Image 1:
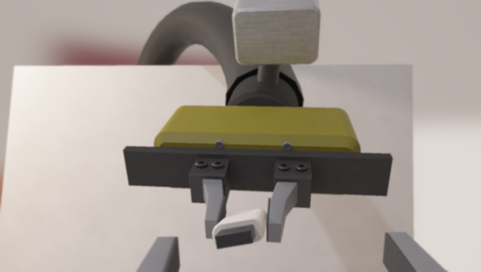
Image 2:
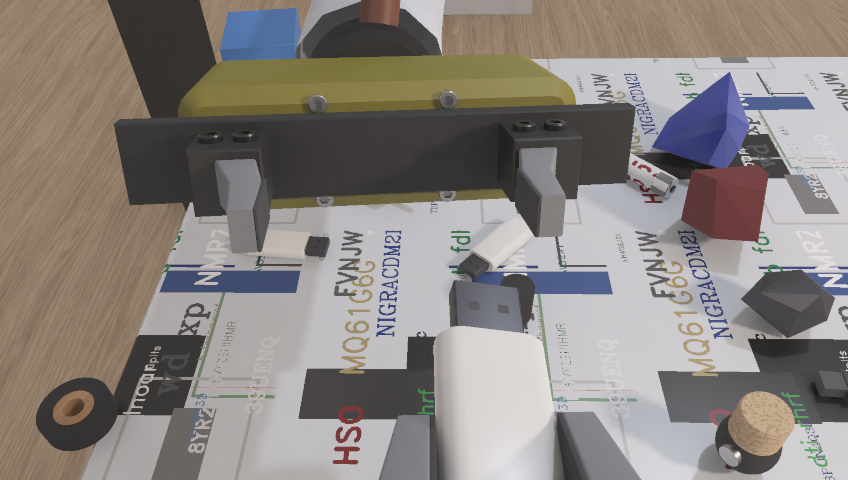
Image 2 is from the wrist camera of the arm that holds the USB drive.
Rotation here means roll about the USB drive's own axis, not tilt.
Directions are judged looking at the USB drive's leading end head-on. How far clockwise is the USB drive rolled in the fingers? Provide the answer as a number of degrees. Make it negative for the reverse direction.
-12
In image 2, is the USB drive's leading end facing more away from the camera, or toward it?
Away
